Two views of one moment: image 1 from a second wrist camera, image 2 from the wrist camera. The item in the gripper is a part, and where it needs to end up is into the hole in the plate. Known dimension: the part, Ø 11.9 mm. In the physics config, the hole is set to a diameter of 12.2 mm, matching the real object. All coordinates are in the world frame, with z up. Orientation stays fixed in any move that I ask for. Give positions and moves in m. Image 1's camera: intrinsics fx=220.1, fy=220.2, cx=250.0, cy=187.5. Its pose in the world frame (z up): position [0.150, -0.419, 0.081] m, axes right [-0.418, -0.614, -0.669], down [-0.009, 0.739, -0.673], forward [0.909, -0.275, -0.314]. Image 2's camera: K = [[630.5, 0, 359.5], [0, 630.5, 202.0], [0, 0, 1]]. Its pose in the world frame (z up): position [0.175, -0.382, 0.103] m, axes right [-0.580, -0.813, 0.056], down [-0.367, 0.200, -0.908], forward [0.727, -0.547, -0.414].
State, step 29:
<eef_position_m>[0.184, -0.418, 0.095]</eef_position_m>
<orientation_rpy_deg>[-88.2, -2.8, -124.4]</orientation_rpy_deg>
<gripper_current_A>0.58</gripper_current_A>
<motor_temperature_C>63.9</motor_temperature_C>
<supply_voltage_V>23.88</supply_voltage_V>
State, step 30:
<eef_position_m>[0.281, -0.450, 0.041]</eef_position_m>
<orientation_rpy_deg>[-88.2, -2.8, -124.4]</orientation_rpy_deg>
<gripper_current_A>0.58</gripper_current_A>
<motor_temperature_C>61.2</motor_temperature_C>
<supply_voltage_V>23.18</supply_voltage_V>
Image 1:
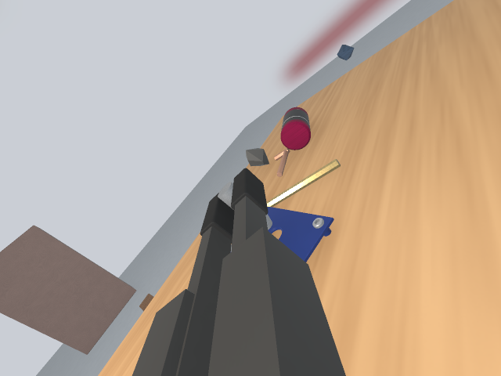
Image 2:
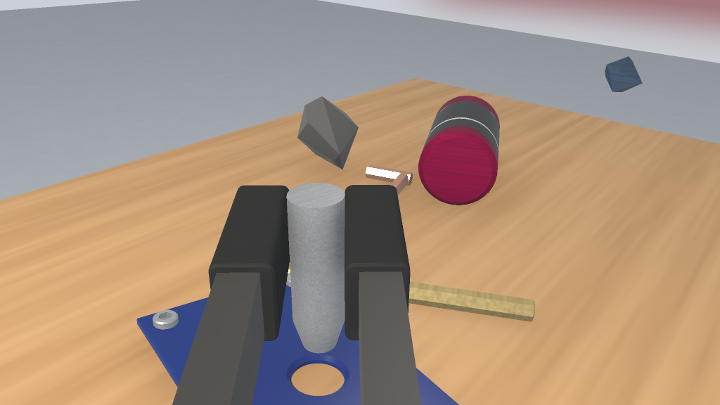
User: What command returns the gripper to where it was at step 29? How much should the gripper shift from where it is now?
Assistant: [-0.097, 0.032, 0.054]
